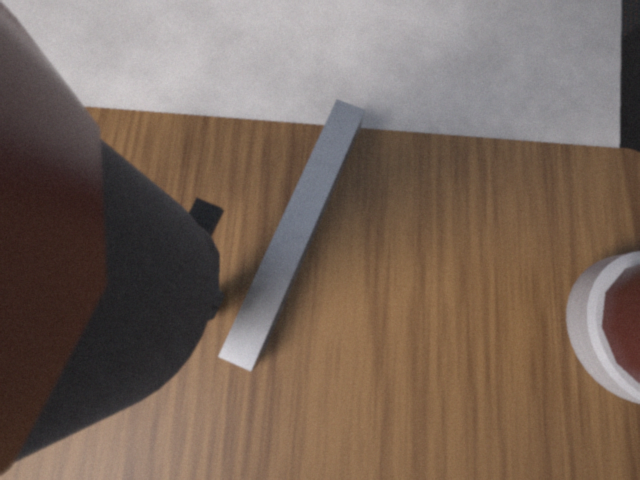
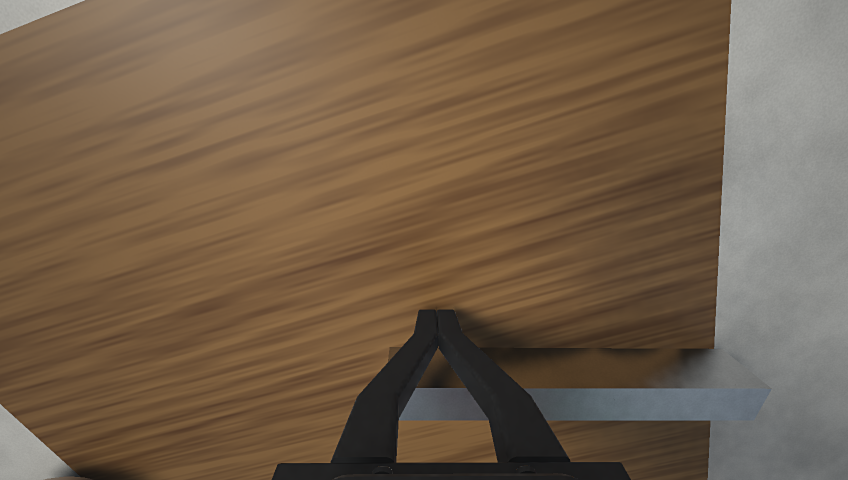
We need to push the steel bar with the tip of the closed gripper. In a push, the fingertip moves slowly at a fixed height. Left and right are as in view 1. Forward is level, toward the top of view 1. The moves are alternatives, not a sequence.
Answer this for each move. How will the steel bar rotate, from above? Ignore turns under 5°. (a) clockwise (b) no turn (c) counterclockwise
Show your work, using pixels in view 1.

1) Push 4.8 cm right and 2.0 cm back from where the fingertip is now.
Center of mass: (298, 228)
Path: (212, 304) to (290, 338)
Looking along the push, its line passes 6.2 cm right of the center of mass.
Pushing on the right turns it counterclockwise.
Answer: c

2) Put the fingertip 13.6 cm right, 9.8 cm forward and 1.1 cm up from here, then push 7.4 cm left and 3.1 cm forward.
Center of mass: (298, 228)
Path: (431, 149) to (315, 105)
Looking along the push, its line passes 8.1 cm right of the center of mass.
Pushing on the right turns it counterclockwise.
Answer: c

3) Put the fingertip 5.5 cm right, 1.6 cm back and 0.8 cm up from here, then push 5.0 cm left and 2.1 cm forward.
Center of mass: (298, 228)
Path: (301, 332) to (217, 296)
Looking along the push, its line passes 5.6 cm left of the center of mass.
Pushing on the left turns it clockwise.
Answer: a

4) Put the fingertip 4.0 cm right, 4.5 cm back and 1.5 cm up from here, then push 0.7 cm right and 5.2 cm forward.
Center of mass: (298, 228)
Path: (273, 387) to (287, 291)
The line of the push goes through the center of mass.
That leaves almost no lever to turn it.
Answer: b

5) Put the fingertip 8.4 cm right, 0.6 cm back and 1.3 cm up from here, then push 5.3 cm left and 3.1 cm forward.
Center of mass: (298, 228)
Path: (352, 314) to (262, 260)
Looking along the push, its line passes 2.8 cm left of the center of mass.
Pushing on the left turns it clockwise.
Answer: a
